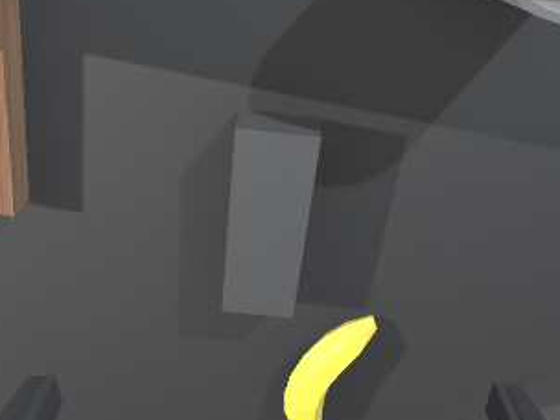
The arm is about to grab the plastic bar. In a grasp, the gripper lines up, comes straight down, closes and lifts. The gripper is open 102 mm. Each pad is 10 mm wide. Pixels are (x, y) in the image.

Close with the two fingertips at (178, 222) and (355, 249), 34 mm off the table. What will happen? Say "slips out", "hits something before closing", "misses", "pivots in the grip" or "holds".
misses
